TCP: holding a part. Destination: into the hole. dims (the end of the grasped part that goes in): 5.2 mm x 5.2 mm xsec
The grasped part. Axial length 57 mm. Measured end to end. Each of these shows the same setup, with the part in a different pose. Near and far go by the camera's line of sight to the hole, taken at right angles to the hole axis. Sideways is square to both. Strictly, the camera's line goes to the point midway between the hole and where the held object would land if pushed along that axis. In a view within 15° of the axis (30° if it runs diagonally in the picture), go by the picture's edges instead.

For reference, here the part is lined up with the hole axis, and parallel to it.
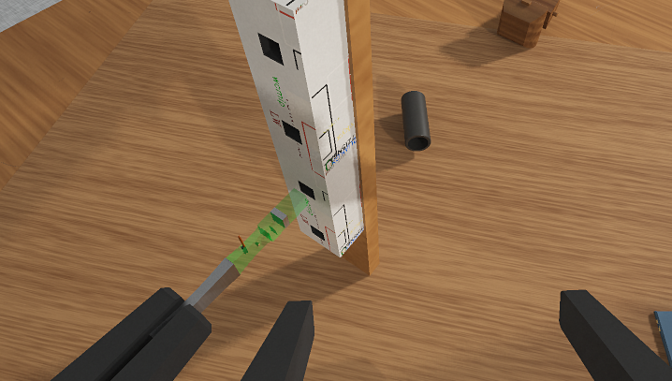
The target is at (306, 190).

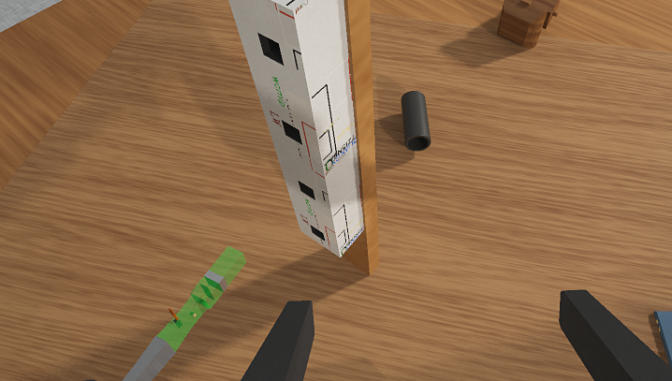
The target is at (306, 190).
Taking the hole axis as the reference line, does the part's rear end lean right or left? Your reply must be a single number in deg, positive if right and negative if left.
6
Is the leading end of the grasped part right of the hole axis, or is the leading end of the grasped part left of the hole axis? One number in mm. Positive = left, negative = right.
1.5
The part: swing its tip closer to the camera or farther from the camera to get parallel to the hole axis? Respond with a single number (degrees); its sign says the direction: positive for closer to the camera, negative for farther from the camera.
9
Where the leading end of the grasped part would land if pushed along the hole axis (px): (304, 186)
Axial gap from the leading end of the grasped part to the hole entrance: 29.3 mm

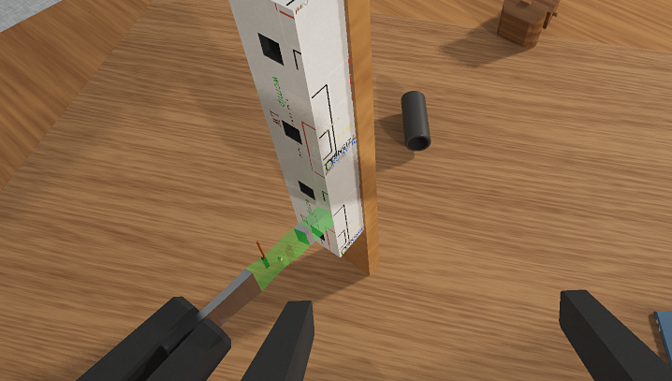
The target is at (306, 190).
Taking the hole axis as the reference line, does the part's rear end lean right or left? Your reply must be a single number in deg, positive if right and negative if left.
-5
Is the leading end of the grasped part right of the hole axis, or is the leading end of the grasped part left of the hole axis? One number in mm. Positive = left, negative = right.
-9.7
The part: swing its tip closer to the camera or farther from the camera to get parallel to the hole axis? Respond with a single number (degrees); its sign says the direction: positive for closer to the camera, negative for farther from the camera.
7
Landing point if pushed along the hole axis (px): (333, 206)
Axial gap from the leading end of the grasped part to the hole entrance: 3.6 mm

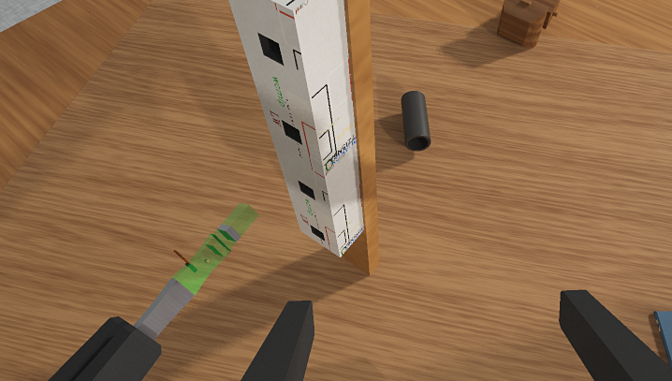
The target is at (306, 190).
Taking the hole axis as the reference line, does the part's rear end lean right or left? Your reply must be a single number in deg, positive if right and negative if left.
5
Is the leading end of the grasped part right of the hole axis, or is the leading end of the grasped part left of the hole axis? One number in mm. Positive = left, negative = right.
8.7
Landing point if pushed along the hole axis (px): (282, 176)
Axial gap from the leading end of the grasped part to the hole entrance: 15.4 mm

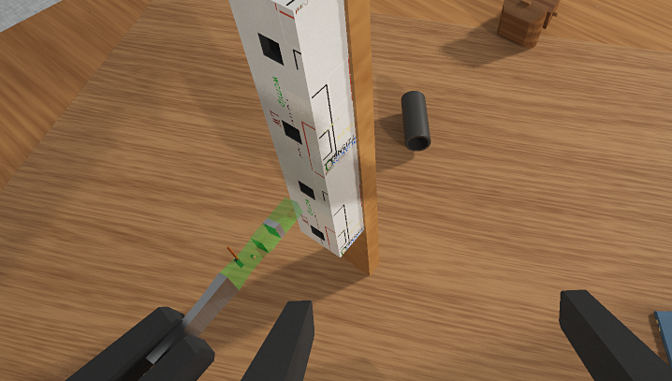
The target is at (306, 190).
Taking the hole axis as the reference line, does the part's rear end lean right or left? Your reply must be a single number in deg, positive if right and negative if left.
4
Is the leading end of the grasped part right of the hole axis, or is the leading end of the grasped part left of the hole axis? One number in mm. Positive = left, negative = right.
-0.3
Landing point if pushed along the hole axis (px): (309, 189)
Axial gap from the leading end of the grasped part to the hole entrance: 7.0 mm

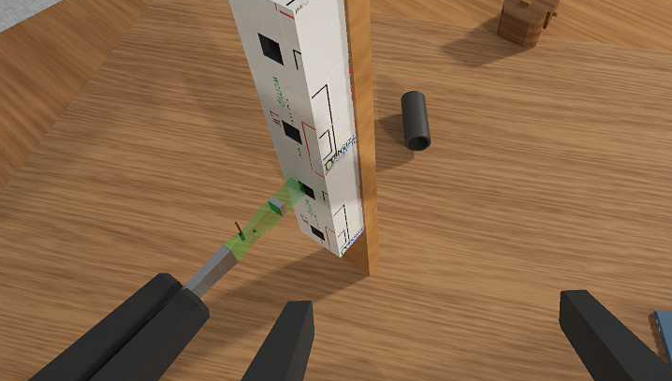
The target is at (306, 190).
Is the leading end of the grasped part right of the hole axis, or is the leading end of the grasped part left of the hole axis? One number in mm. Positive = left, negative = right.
3.0
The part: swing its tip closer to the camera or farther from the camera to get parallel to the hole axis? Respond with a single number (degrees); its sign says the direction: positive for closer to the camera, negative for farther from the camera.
1
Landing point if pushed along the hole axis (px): (298, 185)
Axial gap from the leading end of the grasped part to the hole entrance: 0.2 mm

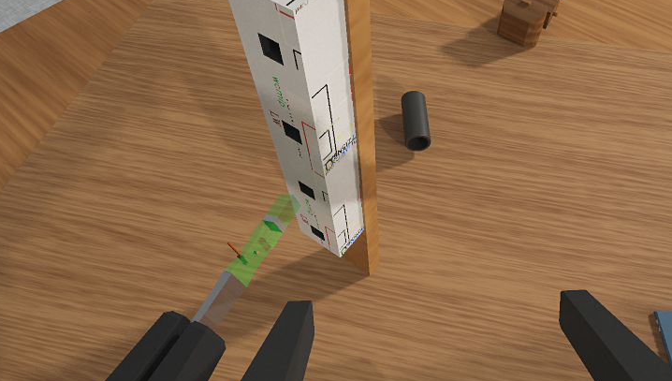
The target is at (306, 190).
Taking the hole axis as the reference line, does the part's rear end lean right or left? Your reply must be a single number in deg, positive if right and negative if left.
9
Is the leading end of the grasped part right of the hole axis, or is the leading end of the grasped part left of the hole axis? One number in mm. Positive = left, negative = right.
1.5
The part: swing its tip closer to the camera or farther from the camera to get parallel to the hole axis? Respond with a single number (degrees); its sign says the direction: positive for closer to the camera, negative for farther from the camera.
6
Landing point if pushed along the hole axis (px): (303, 186)
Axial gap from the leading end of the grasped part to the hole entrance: 6.0 mm
